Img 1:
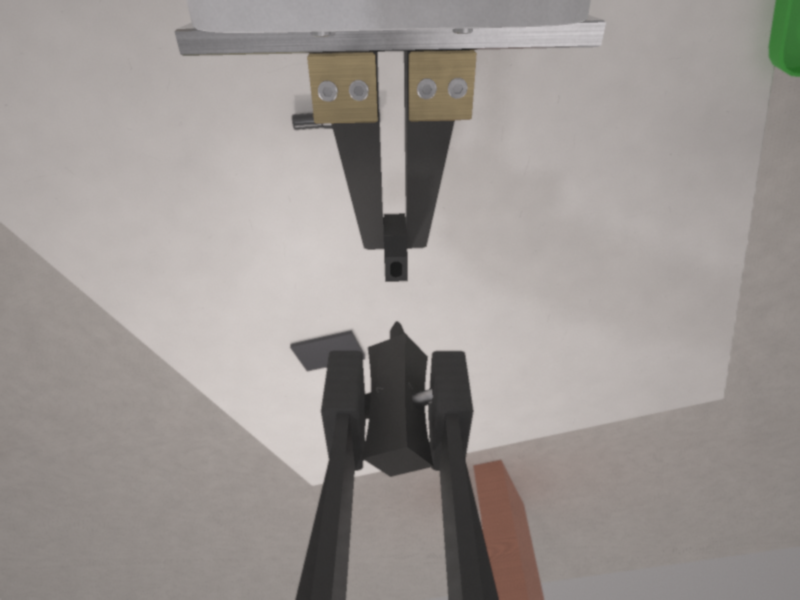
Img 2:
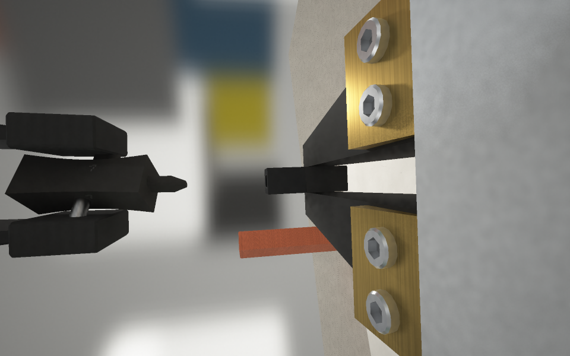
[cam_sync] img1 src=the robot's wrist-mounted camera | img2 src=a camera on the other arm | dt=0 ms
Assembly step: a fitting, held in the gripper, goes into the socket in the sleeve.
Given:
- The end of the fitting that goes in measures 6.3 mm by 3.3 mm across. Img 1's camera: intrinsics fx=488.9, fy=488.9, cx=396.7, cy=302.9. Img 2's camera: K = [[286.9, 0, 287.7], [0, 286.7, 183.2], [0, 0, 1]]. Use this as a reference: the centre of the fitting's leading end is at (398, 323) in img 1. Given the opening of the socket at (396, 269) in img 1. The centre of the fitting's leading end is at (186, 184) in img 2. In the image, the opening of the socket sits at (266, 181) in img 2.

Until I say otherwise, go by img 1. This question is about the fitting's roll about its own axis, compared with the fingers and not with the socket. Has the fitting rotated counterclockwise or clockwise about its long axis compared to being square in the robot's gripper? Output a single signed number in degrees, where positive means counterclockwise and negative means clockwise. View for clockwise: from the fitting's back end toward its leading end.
31
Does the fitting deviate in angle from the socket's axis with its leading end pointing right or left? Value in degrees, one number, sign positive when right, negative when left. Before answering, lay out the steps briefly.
Leading end at (398, 323)
30 mm back along its center line: (398, 417)
If it were straight, that would be at (402, 413)
The difference has a component of 4.0 px left
At about 4.02 px/mm, that's 4.0 / 4.02 = 1.0 mm
Its back end leans asin(1.0 / 30) = 2° that way, so its leading end points right
Answer: 2
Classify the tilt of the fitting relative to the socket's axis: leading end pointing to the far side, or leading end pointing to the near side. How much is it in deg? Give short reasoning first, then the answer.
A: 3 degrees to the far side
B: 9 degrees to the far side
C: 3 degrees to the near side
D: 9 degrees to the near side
Leading end at (398, 323)
30 mm back along its center line: (398, 417)
If it were straight, that would be at (402, 413)
The difference has a component of 4.0 px to the far side
At about 2.18 px/mm, that's 4.0 / 2.18 = 1.8 mm
Its back end leans asin(1.8 / 30) = 3° that way, so its leading end points to the near side
Answer: C
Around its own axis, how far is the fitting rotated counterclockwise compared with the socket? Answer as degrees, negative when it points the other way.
31
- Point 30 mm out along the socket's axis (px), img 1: (399, 340)
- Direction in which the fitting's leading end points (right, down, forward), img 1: [0.00, -0.75, 0.66]
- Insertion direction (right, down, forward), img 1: [-0.03, -0.71, 0.70]
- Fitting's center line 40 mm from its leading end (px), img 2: (38, 185)
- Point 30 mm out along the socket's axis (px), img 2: (162, 185)
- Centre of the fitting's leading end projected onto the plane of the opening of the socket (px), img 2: (266, 180)
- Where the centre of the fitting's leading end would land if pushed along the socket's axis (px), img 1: (395, 270)
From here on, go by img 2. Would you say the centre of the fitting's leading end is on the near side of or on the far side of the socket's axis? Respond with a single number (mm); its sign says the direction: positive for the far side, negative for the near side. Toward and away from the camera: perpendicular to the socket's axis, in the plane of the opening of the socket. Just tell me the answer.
0.3
